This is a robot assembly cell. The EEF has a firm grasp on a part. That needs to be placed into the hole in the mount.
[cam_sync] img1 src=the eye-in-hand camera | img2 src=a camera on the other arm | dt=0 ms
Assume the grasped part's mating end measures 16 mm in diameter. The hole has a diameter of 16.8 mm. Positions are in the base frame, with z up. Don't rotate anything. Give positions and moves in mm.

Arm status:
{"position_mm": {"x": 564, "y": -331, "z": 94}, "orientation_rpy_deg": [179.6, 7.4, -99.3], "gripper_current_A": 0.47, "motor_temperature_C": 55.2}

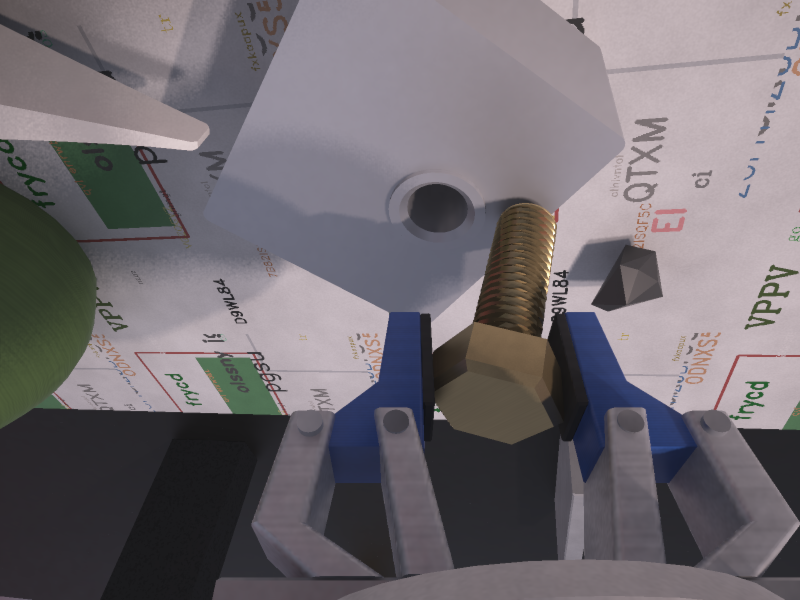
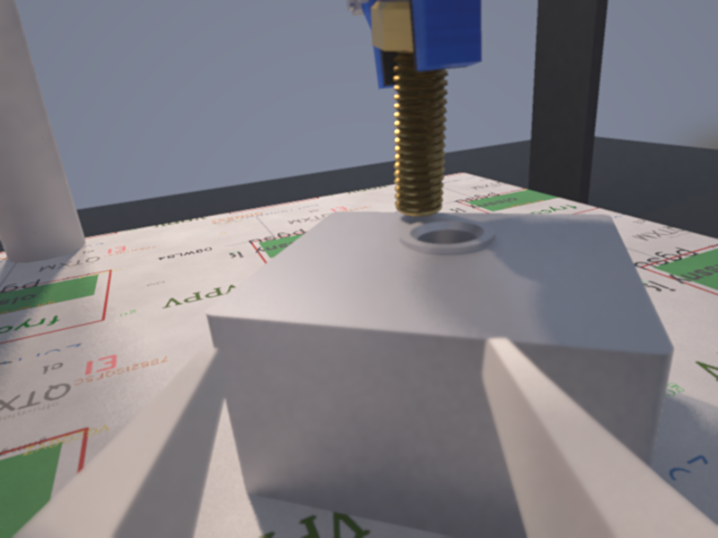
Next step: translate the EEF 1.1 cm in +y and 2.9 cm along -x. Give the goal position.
{"x": 535, "y": -320, "z": 94}
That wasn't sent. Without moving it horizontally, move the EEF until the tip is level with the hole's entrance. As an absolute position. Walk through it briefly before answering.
Now at {"x": 564, "y": -331, "z": 94}
Move by {"x": 0, "y": 0, "z": -1}
x: 564 + 0 = 564
y: -331 + 0 = -331
z: 94 - 1 = 93
Answer: {"x": 564, "y": -331, "z": 93}
